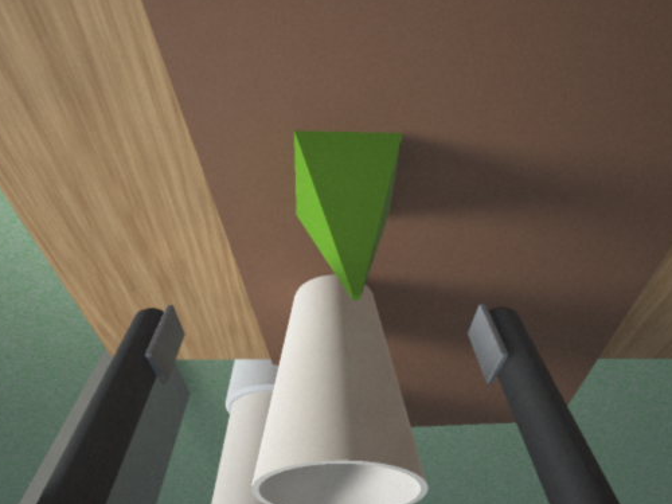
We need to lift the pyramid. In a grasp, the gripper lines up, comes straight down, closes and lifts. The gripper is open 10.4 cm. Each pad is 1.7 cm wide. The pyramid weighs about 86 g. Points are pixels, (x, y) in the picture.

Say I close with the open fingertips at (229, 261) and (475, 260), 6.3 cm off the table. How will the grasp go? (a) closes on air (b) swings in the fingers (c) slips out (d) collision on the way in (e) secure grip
e
